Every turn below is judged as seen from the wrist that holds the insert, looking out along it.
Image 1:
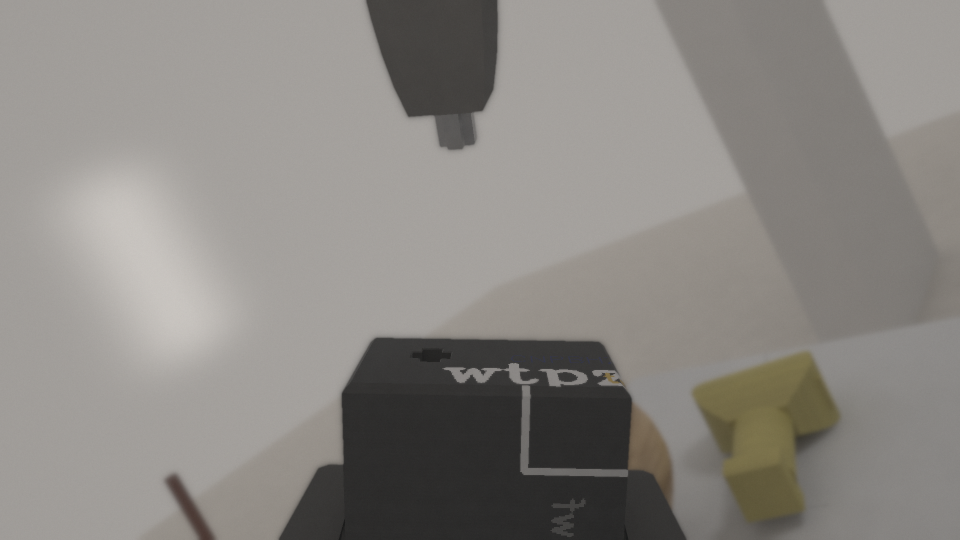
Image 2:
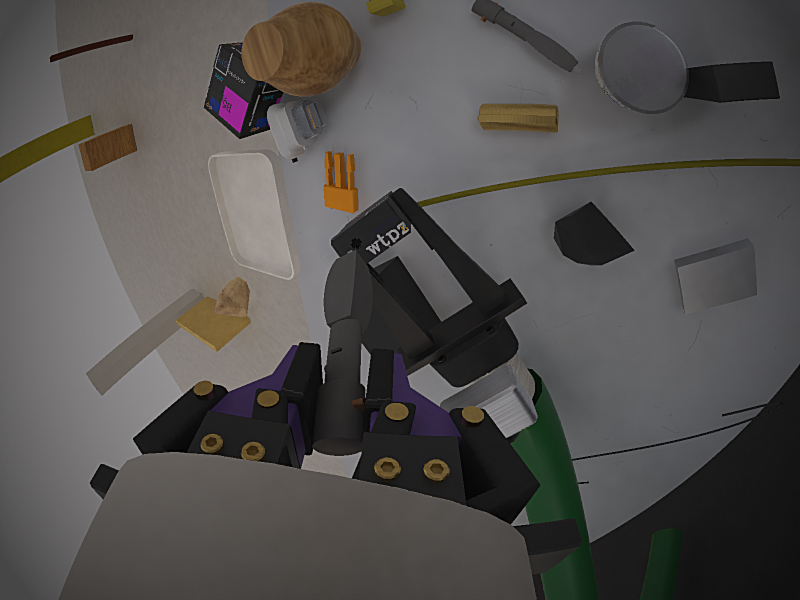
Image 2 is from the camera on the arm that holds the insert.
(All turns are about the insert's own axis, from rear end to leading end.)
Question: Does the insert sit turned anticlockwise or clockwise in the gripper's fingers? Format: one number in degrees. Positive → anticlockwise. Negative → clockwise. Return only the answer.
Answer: 31
